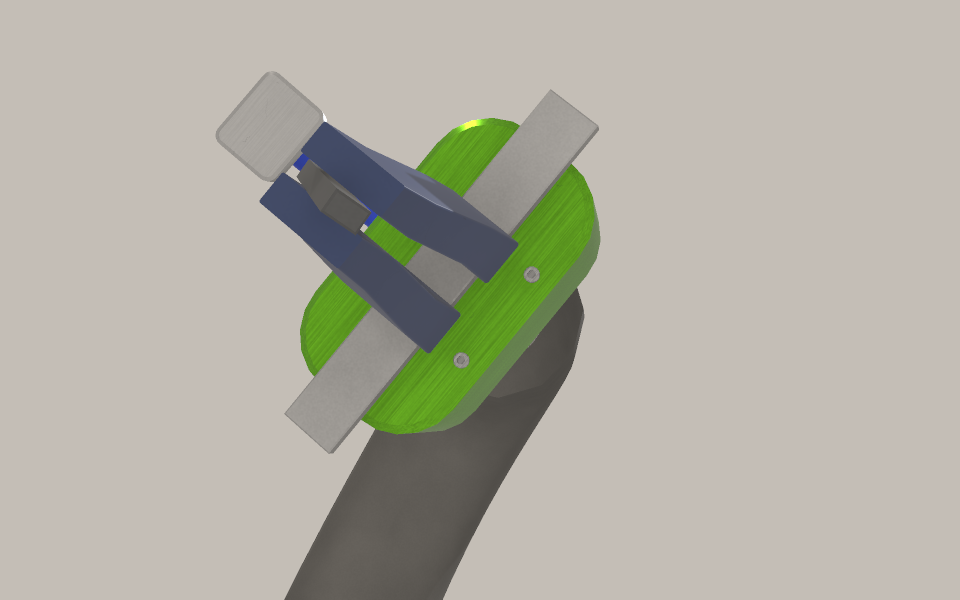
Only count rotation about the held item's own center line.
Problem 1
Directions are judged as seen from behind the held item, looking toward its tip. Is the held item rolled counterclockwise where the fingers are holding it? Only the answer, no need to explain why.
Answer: No
